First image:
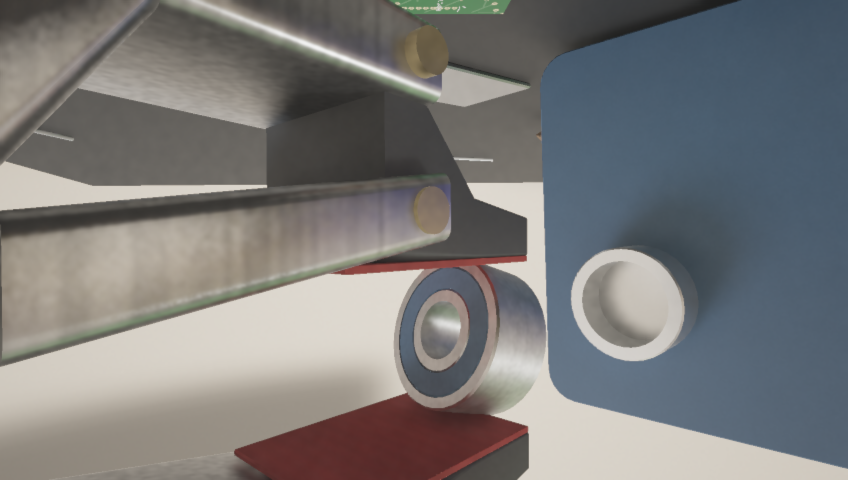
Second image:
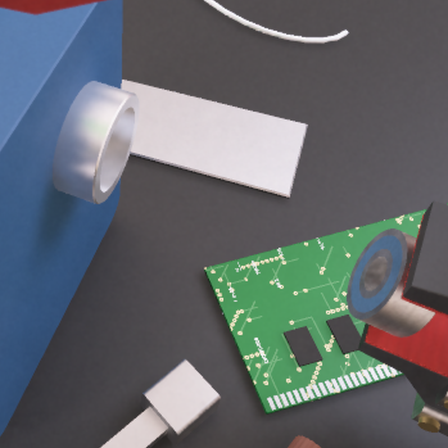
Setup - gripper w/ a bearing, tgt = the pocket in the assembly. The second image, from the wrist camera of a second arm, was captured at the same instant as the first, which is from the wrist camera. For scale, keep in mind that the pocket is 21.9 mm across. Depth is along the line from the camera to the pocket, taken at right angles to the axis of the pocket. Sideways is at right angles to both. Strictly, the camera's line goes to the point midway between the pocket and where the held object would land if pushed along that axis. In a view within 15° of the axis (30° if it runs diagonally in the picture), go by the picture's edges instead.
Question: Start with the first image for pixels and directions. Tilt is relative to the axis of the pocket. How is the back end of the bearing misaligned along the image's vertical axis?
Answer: Tilted up
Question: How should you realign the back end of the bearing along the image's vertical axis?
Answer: Tilt it down
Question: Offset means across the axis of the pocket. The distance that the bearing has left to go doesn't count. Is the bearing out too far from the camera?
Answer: No
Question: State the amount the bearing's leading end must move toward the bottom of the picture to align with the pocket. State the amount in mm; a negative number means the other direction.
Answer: 1
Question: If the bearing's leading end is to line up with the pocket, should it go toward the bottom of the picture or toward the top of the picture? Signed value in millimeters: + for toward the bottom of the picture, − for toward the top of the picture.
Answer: 1
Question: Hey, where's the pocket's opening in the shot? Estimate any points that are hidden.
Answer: [622, 304]
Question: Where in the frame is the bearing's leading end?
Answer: [487, 340]
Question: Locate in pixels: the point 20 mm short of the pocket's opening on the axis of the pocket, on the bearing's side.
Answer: [585, 316]
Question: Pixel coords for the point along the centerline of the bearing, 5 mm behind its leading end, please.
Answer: [464, 335]
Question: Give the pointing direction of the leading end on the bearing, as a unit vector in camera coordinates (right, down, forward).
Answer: [0.75, 0.27, 0.60]
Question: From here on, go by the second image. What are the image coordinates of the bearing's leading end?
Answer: [375, 273]
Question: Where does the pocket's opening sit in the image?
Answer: [117, 149]
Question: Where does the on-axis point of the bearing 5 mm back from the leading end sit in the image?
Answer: [396, 282]
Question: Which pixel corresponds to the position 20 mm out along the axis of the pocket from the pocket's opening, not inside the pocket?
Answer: [195, 176]
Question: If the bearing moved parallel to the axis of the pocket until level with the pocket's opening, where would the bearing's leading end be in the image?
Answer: [107, 179]
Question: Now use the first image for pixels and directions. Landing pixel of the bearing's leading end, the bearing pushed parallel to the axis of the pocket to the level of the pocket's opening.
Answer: [648, 289]
